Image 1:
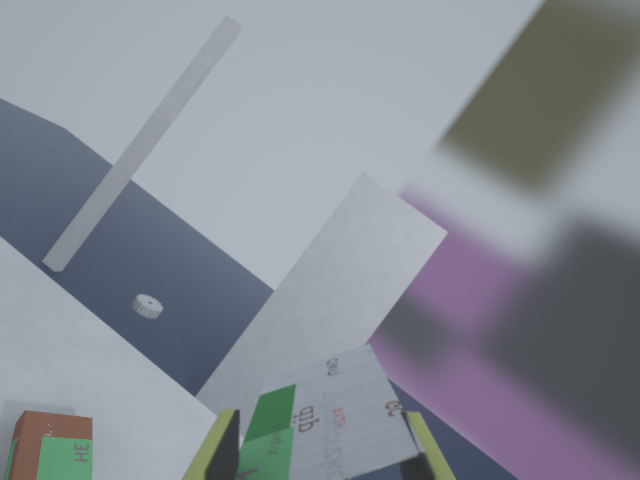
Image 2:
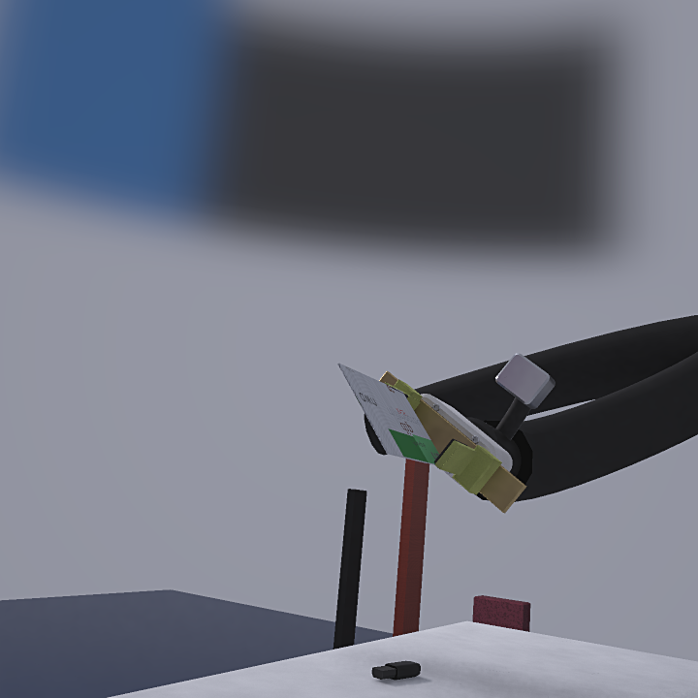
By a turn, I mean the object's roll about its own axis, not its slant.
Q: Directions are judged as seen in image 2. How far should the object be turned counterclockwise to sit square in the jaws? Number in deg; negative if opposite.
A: 18.6
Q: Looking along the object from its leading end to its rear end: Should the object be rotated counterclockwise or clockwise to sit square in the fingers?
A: Counterclockwise
